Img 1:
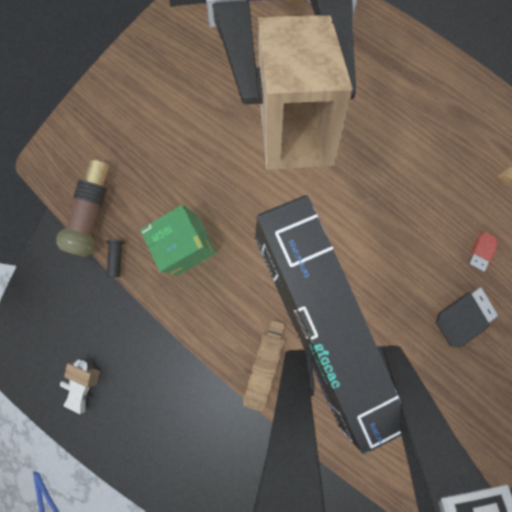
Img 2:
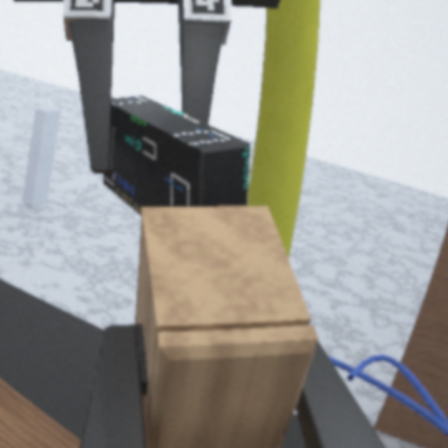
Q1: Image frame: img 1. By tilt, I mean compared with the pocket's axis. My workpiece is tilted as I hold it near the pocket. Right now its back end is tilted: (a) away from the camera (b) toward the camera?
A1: a
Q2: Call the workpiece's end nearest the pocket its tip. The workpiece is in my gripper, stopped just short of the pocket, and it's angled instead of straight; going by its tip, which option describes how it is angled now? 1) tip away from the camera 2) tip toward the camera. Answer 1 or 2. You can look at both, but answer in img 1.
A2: 2
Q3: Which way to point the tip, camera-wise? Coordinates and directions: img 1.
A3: Away from the camera.
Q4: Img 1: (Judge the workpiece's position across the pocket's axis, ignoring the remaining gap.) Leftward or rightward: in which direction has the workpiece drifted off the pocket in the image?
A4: Leftward
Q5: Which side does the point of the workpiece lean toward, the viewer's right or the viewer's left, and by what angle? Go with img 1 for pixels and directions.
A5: The viewer's left, 17°
